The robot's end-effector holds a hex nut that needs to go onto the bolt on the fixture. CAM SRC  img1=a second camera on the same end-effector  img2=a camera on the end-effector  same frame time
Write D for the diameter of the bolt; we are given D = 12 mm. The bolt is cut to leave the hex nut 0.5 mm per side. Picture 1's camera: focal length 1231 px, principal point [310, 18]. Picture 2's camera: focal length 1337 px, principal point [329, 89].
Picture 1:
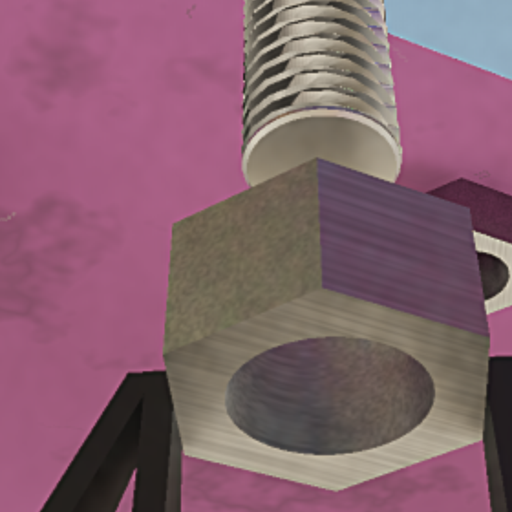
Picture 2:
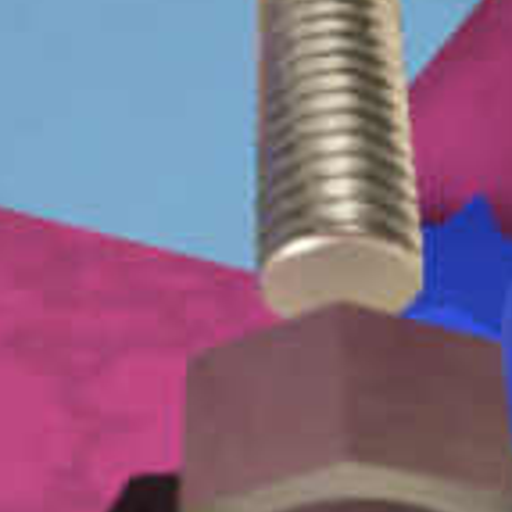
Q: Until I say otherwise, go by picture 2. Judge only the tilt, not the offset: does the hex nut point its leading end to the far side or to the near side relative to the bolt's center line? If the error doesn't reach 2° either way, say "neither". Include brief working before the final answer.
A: If it were straight, the hex nut would be seen about 62° from end-on
It's seen about 62° from end-on
Its tail end leans 62 - 62 = 0°
=> neither
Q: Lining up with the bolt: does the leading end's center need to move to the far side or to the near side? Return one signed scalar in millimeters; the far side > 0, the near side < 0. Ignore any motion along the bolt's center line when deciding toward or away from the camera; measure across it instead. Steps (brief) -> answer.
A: Picture 2: leading end at [346, 389], bolt at [339, 287]
Picture 1: leading end at [324, 266], bolt at [321, 168]
Let g be the gap along the axis, d the offset away from picture 2's camera, and s the offset to the right in picture 2
s ≈ 0.1 mm
In picture 2 it looks 6.5 mm out along the axis: 0.84 g + 0.54 d = 6.5
In picture 1 it looks 6.6 mm out along the axis: 0.74 g - 0.68 d = 6.6
Solving: g = 8.2 mm, d = -0.8 mm
=> 0.8
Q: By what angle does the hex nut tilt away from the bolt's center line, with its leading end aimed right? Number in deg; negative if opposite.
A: 0
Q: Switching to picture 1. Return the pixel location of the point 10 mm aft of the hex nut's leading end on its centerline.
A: [329, 396]
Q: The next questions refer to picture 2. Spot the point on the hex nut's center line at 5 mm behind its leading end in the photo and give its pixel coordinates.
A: [349, 462]
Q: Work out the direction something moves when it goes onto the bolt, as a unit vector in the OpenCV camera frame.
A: [-0.03, -0.75, 0.66]
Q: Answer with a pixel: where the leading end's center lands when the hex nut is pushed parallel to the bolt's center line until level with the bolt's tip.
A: [341, 281]
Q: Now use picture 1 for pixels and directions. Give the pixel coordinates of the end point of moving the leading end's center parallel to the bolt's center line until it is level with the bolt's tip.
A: [320, 176]
